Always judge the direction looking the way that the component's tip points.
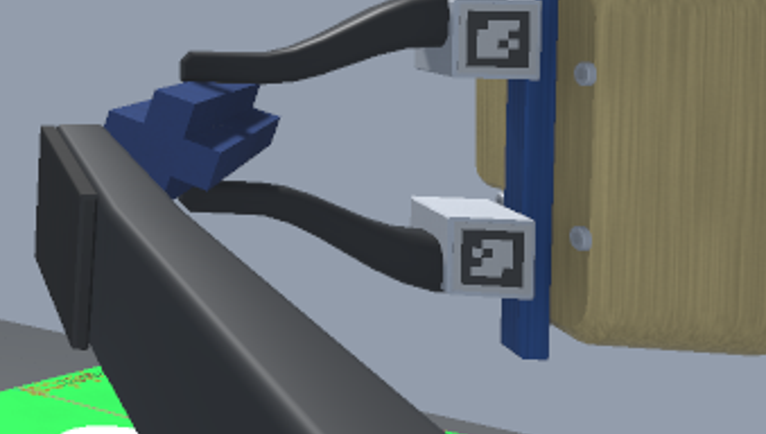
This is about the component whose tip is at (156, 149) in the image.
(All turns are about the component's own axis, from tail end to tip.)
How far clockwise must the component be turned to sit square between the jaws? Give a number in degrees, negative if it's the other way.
16
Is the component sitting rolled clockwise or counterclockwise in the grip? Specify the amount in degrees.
16° counterclockwise
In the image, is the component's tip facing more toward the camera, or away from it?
Toward
